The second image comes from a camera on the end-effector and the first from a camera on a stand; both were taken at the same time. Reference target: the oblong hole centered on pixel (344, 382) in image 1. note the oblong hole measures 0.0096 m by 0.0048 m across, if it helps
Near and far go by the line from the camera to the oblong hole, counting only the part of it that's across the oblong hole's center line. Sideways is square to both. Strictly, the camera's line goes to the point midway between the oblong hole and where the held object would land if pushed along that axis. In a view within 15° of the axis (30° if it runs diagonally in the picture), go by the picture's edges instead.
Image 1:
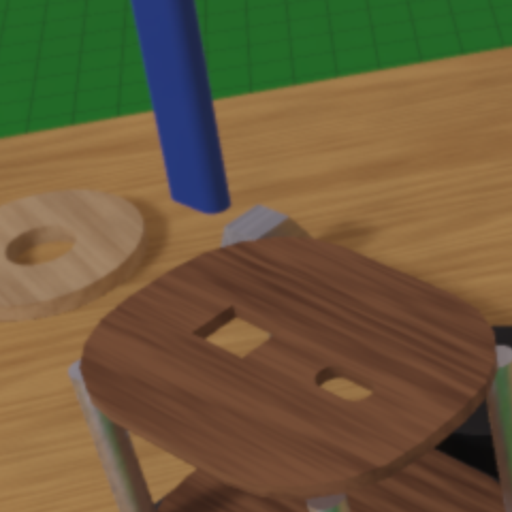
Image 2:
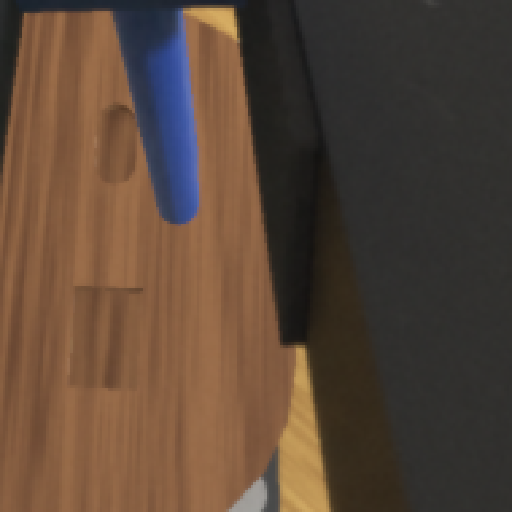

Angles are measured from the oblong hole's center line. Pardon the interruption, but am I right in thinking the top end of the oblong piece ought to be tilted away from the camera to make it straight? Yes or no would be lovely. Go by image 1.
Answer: No
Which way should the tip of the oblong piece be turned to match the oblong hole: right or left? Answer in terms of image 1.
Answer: Right
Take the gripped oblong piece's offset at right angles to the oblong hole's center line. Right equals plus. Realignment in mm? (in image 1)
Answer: 12 mm
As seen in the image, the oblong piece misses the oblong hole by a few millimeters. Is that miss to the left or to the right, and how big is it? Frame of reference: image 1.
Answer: To the left, 12 mm
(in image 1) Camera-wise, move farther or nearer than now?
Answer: Nearer
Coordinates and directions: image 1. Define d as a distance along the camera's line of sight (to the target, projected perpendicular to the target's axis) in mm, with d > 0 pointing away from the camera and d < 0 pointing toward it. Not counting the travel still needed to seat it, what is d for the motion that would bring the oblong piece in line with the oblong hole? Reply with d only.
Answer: -5
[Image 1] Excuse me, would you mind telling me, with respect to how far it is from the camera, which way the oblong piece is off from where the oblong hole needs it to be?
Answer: Too far from the camera
